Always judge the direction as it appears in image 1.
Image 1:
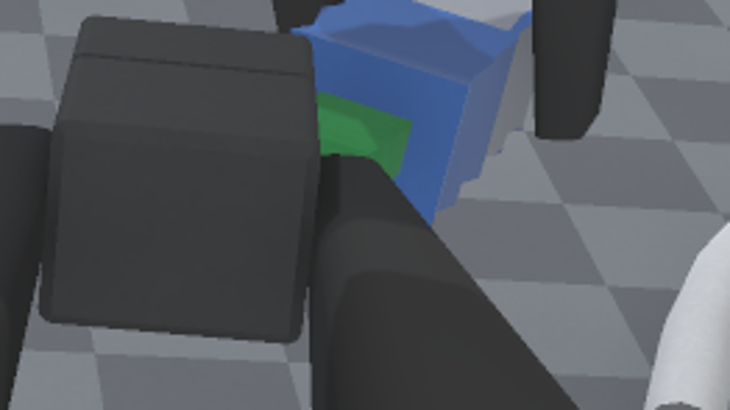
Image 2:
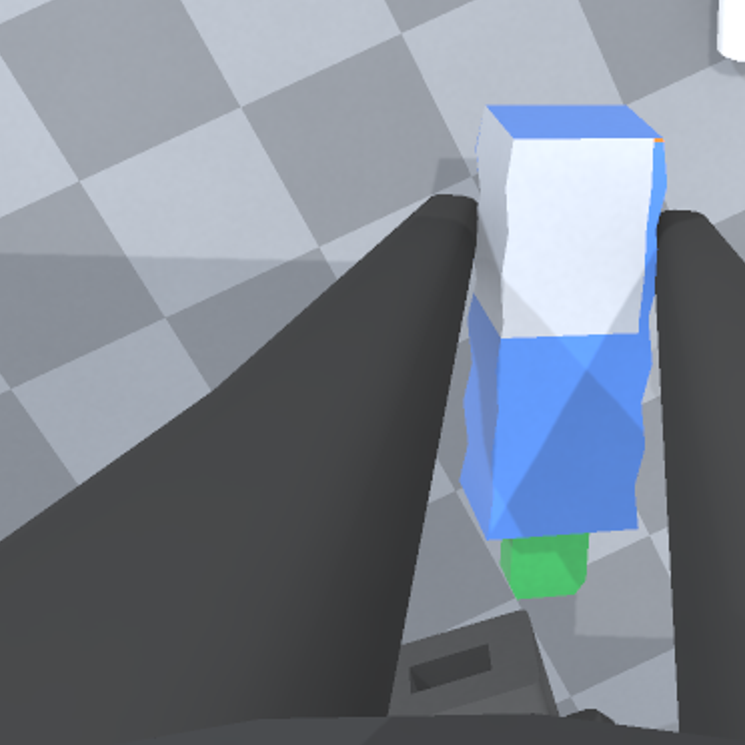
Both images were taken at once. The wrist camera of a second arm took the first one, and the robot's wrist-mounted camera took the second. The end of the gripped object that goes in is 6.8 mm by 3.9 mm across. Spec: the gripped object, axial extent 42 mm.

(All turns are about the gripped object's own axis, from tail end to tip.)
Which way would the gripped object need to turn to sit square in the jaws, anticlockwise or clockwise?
anticlockwise
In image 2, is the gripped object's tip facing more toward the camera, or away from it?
away
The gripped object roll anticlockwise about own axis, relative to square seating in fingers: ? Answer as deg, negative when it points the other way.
-16
